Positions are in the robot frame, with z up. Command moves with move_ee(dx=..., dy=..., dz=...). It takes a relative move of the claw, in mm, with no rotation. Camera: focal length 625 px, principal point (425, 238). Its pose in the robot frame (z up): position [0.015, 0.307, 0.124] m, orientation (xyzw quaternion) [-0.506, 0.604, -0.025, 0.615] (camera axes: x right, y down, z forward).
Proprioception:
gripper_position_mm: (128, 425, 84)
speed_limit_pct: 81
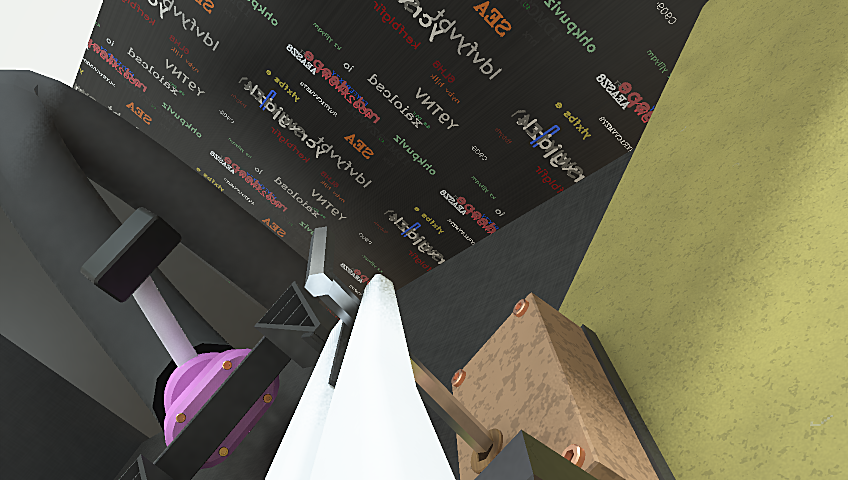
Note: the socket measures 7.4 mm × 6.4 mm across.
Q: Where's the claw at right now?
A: (128, 425, 84)

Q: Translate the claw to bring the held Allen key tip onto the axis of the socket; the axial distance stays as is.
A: move_ee(dx=-1, dy=1, dz=0)
